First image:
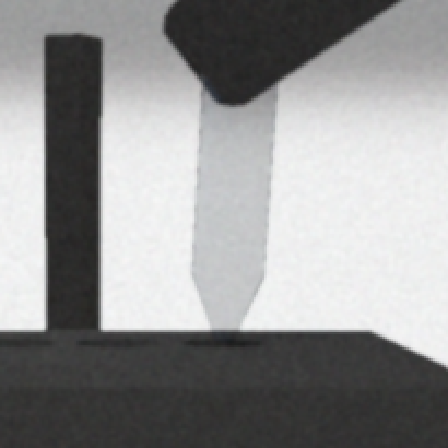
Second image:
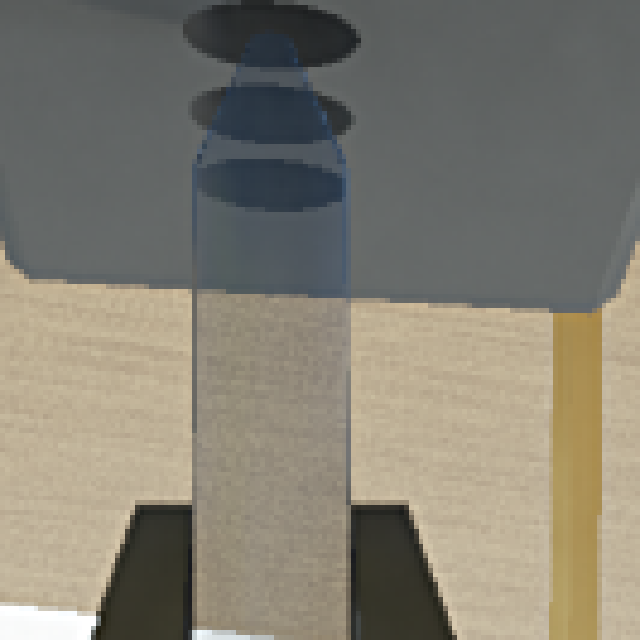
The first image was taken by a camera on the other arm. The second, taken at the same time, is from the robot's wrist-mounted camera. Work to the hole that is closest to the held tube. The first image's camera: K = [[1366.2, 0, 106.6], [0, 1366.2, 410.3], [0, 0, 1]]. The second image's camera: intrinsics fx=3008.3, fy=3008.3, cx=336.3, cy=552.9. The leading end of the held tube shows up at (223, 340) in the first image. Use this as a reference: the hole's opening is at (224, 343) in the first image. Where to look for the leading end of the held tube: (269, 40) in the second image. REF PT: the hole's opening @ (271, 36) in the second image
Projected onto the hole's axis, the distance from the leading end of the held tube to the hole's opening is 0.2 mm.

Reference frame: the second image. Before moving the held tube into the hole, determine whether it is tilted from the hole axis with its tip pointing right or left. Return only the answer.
left

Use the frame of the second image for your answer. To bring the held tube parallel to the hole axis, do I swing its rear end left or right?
left

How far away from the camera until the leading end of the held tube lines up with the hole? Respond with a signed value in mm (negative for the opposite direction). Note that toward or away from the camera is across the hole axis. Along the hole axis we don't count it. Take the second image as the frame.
0.0

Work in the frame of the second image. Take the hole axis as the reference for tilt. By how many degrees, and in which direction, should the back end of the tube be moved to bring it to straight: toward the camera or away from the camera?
3°, away from the camera

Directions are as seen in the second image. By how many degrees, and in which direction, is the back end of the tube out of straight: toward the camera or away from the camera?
3°, toward the camera

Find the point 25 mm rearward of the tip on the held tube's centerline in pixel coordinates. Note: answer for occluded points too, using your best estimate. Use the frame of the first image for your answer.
(237, 115)

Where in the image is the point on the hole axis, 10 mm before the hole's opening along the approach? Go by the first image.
(225, 254)

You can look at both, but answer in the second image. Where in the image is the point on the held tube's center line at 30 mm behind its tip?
(271, 576)

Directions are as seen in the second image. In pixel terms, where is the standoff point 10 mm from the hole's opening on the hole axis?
(260, 211)

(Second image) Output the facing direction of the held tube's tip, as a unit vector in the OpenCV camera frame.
[-0.01, -0.97, 0.26]

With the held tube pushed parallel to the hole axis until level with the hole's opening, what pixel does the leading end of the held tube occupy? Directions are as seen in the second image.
(270, 36)

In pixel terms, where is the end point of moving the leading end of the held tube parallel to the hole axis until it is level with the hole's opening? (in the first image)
(223, 342)
